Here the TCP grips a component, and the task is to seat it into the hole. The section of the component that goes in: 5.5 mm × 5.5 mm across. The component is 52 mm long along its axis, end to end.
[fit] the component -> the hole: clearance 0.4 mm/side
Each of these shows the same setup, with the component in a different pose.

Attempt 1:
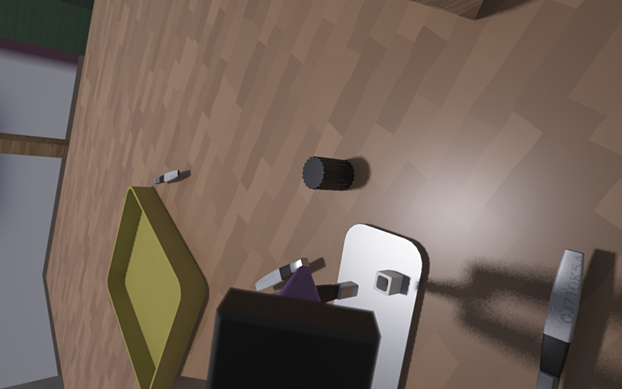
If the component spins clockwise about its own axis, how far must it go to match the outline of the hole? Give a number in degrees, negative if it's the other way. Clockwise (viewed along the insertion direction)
0.0
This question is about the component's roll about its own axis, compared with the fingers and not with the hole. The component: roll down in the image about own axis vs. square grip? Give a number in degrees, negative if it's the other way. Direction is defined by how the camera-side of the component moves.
0.0
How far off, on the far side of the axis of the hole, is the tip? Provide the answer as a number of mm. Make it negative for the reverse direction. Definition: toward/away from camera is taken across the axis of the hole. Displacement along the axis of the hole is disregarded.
0
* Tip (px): (353, 288)

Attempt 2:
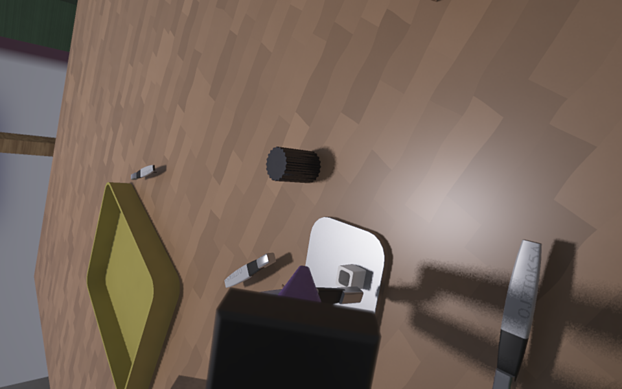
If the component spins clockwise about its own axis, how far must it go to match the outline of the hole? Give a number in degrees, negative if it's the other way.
-8.1
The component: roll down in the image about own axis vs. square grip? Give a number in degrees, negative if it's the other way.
8.0
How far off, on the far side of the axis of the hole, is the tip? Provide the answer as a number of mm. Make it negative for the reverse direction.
-7
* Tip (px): (358, 294)

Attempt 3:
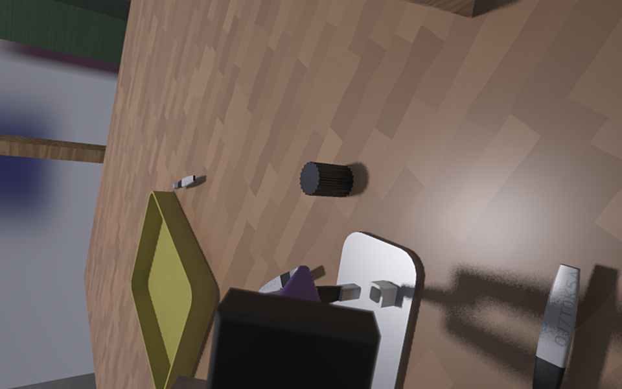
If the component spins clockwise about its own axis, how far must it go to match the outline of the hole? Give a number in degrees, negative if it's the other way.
-0.1
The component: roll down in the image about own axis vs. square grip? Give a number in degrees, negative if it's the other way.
0.0
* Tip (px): (356, 291)

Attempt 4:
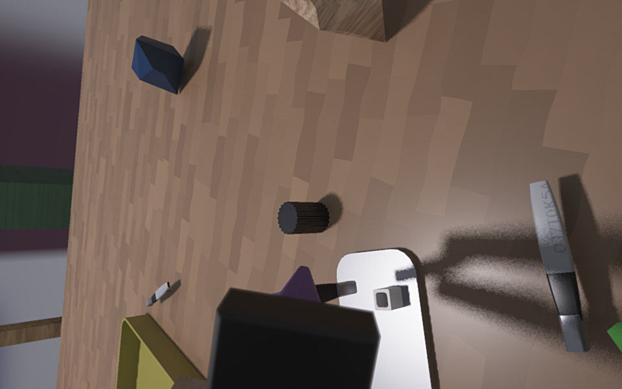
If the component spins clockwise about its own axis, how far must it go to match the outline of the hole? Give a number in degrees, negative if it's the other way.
0.6
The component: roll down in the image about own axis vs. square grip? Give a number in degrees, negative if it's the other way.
-23.1
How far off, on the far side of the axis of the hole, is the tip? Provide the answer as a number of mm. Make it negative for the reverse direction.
5
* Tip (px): (352, 286)

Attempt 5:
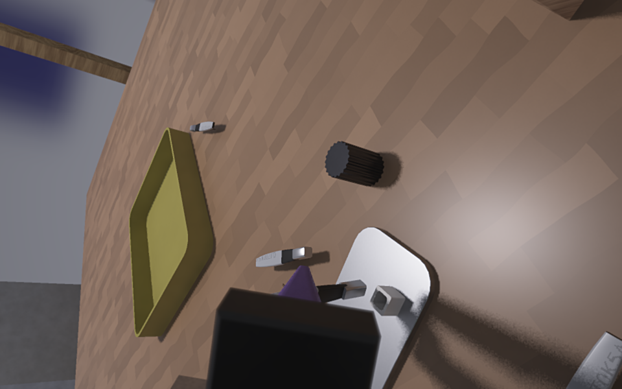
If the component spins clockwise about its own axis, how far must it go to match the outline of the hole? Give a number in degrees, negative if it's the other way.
-0.4
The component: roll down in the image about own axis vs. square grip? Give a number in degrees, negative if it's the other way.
11.7
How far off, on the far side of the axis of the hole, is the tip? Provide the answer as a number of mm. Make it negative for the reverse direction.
7
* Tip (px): (362, 287)

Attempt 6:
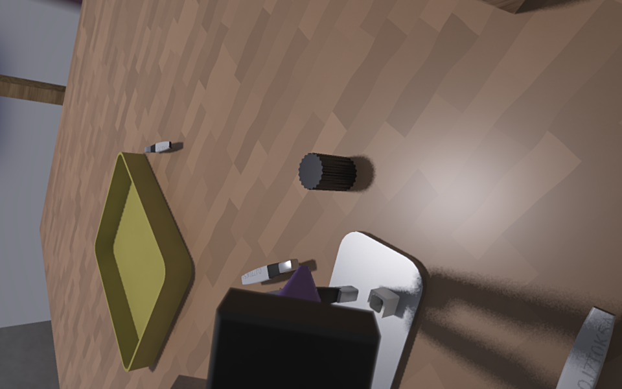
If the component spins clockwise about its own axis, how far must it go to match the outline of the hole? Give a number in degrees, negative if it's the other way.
6.7
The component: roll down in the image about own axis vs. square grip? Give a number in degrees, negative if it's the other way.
0.0
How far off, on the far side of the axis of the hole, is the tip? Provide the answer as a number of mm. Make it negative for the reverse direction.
8
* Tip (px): (353, 293)

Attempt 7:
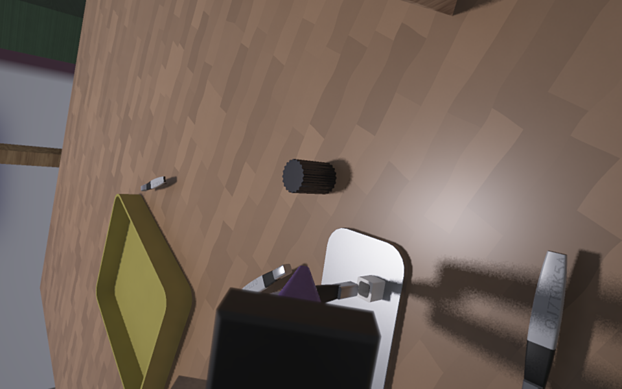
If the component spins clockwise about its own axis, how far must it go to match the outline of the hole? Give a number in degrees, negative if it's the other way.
2.4
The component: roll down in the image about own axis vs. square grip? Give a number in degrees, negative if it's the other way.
-3.6
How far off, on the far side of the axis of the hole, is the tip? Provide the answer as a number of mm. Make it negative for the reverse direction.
-1
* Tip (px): (353, 288)

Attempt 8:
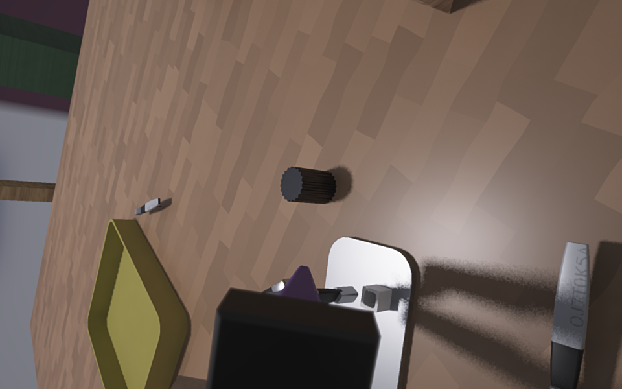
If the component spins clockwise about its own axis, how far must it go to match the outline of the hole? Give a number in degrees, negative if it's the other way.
-28.0
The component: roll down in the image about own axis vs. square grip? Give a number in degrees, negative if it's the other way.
22.5
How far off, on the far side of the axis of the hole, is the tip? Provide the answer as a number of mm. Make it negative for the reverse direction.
8
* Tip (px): (352, 294)
